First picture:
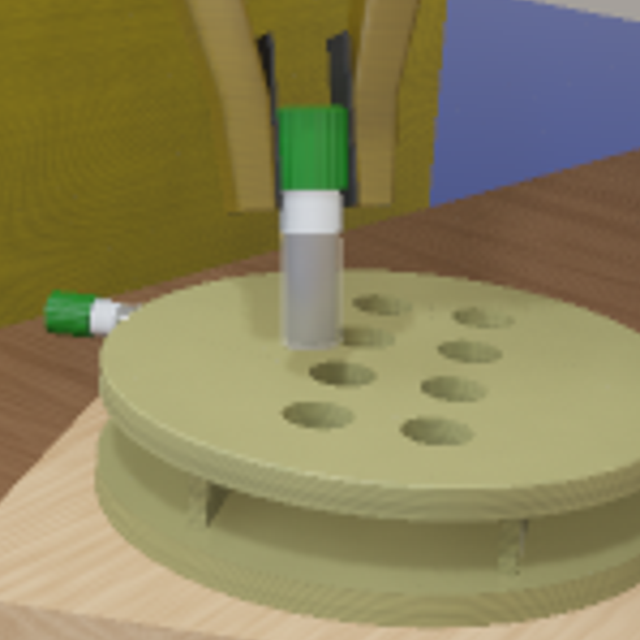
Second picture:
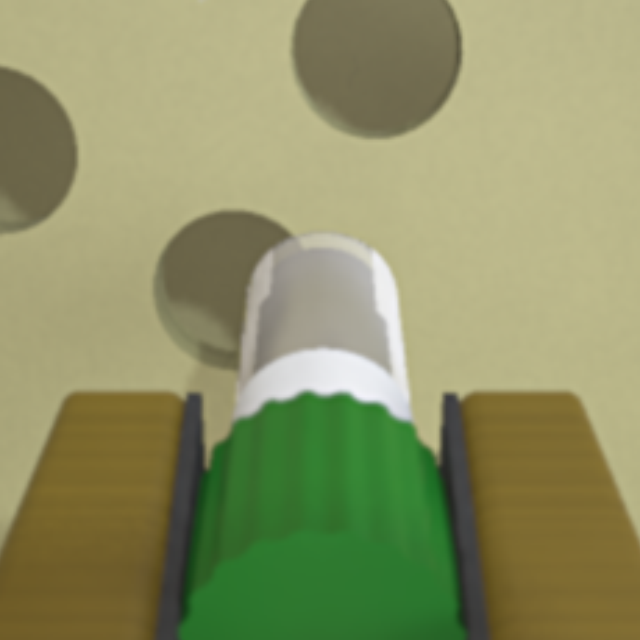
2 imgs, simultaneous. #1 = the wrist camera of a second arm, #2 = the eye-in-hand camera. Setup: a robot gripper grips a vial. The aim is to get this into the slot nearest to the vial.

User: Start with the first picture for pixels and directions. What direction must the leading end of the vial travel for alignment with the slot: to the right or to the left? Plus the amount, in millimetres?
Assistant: right, 5.7 mm

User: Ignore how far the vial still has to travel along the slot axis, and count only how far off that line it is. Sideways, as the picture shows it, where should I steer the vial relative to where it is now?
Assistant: Further right

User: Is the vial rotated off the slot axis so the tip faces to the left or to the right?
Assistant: right

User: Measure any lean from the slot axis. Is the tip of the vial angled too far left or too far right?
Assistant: Too far right

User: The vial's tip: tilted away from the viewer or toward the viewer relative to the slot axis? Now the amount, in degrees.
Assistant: toward, 9 deg
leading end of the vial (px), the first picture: [311, 345]
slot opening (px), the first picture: [342, 374]
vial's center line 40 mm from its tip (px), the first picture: [309, 108]
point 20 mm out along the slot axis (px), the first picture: [351, 262]
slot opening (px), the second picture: [234, 291]
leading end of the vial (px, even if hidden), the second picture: [322, 297]
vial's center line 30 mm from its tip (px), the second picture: [322, 531]
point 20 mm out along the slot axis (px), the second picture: [207, 363]
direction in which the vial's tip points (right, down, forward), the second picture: [0.00, -0.45, 0.89]
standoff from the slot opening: 5.8 mm
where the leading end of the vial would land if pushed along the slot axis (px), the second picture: [324, 279]
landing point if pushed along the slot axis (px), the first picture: [308, 378]

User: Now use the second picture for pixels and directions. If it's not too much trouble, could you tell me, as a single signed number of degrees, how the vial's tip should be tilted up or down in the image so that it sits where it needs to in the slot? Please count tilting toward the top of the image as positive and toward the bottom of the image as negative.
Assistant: -10°

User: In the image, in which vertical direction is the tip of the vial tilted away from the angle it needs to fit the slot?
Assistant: Up
